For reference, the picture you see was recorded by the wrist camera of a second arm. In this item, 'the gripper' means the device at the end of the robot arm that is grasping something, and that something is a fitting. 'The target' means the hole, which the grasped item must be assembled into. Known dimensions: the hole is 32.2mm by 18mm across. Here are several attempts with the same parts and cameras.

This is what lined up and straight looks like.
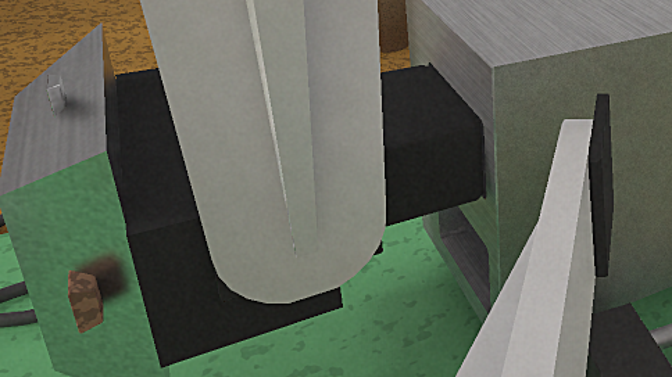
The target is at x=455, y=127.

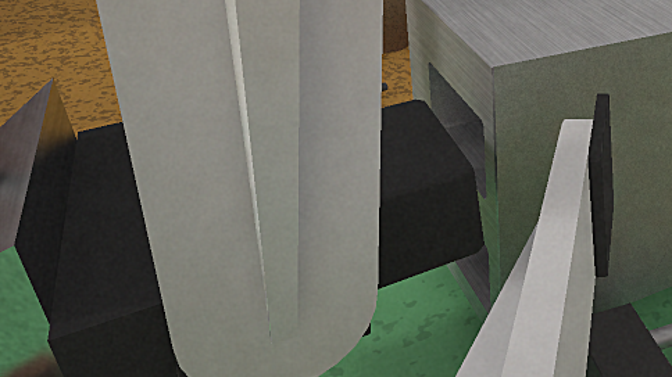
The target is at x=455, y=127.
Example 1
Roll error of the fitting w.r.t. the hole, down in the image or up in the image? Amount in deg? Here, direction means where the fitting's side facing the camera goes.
up, 1°
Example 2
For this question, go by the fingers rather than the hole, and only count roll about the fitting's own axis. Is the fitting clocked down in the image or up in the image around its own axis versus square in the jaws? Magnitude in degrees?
0°
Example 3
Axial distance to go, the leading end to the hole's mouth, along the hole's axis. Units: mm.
6.9 mm

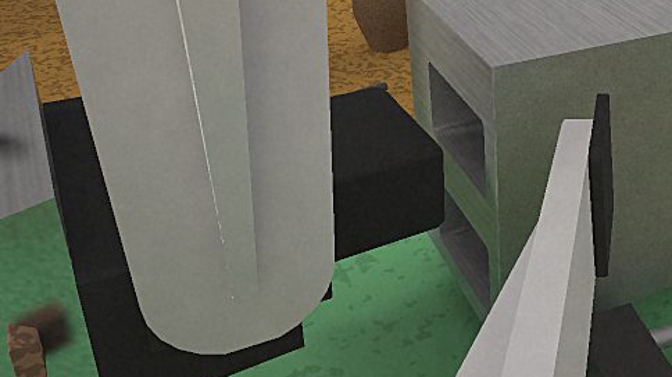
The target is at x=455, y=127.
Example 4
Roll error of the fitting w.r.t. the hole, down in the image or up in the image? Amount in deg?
down, 1°
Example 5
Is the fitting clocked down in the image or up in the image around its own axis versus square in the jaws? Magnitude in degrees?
down, 2°
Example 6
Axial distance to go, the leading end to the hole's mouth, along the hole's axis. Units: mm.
9.4 mm

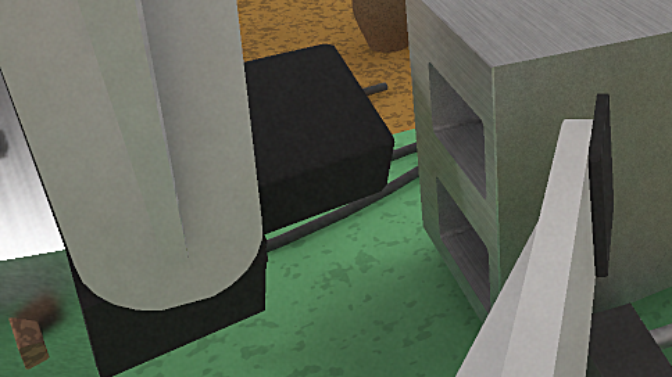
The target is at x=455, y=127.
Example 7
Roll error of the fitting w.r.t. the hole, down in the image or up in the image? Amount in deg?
down, 24°
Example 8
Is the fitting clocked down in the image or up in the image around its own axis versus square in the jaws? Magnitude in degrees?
down, 24°
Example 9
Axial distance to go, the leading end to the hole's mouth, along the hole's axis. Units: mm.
14.6 mm

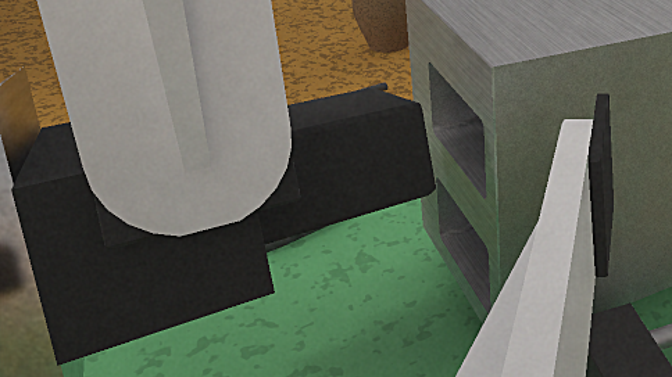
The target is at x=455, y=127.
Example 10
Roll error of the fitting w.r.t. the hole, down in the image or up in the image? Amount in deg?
up, 18°
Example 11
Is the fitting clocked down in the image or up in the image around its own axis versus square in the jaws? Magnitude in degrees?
down, 7°
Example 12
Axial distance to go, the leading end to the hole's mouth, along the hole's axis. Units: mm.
11.4 mm
